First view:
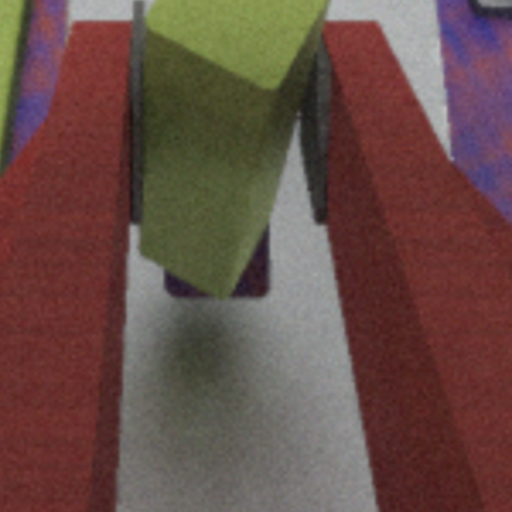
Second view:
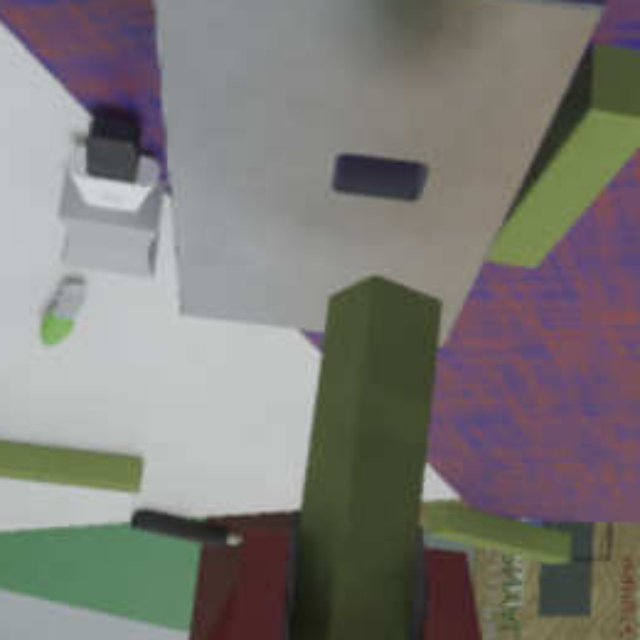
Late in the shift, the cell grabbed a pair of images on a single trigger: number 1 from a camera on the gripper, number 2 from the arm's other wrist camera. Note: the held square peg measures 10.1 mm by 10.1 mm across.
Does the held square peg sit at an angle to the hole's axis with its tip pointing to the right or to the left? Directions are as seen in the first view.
left
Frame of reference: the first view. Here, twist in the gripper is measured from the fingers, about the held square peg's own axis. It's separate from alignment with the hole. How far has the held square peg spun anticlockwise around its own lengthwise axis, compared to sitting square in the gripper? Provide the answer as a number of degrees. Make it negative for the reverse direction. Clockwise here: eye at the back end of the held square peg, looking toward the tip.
-28.9
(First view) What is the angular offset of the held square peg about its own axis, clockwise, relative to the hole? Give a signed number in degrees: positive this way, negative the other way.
28.9
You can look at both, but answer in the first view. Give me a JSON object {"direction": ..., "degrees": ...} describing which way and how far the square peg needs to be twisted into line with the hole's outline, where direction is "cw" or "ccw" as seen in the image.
{"direction": "ccw", "degrees": 28.9}
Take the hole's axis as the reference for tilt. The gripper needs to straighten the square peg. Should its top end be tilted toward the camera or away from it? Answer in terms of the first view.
away
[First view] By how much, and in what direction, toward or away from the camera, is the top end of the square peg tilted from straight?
2.4° toward the camera
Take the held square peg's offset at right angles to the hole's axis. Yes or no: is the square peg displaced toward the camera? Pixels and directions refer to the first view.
Yes
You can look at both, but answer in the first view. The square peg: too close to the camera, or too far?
Too close
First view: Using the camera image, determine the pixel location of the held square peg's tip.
[204, 232]
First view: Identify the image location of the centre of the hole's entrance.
[217, 246]
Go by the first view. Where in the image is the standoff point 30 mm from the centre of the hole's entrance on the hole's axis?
[225, 140]
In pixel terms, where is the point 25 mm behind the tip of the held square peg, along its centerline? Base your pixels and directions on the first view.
[218, 146]
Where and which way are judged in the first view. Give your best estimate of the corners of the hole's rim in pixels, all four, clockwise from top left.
[164, 195], [268, 195], [271, 299], [164, 299]
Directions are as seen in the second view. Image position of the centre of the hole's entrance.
[379, 178]
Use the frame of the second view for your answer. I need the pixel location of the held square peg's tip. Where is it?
[385, 299]
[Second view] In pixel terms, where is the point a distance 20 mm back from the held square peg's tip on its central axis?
[365, 463]
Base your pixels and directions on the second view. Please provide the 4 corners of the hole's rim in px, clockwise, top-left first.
[337, 151], [431, 163], [419, 202], [330, 191]
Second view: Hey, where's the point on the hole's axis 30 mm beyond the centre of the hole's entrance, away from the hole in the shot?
[356, 410]
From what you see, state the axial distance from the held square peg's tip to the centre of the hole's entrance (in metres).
0.0176
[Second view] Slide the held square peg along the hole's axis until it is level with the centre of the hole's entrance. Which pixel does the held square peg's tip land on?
[397, 164]
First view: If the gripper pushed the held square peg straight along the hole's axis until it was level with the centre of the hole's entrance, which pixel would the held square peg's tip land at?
[201, 287]
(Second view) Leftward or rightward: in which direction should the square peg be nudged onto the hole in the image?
Leftward
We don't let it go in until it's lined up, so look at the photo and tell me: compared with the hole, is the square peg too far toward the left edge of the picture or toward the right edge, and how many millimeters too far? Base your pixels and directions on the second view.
Toward the right edge, 2.1 mm
